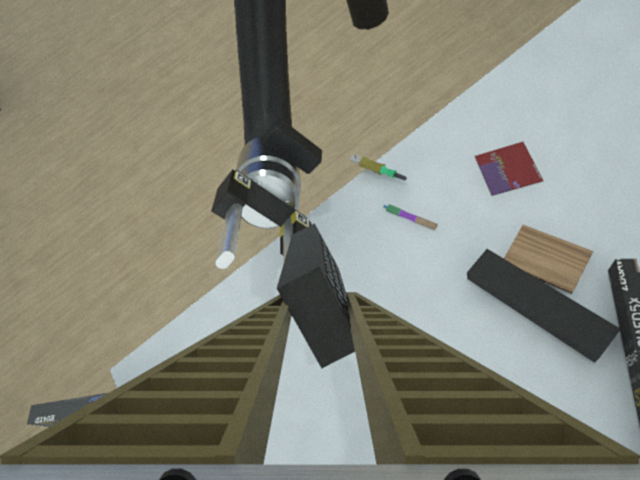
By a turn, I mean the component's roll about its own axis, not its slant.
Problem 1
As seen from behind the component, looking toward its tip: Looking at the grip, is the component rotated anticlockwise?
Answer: yes
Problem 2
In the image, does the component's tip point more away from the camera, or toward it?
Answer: away
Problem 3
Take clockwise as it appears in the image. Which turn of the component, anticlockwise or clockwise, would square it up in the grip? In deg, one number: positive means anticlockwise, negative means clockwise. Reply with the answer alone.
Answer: -28
